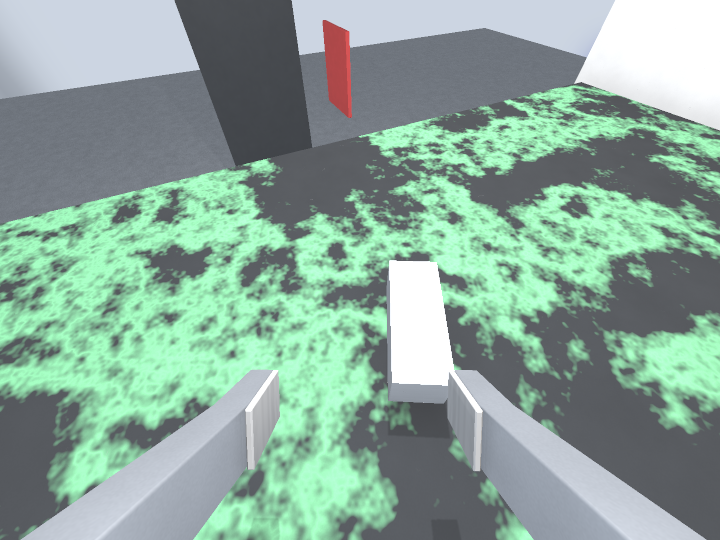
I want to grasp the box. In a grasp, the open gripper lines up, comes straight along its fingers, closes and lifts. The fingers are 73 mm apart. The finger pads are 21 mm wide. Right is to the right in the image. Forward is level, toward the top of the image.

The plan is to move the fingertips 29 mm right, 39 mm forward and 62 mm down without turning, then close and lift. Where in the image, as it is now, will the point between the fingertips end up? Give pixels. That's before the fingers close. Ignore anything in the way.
(405, 362)

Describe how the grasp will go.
It's held firmly, and lifts cleanly.

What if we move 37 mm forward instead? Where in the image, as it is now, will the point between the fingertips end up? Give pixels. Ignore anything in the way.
(362, 319)

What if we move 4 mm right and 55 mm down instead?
(369, 423)

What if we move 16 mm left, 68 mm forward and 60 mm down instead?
(341, 324)

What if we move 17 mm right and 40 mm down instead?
(395, 416)
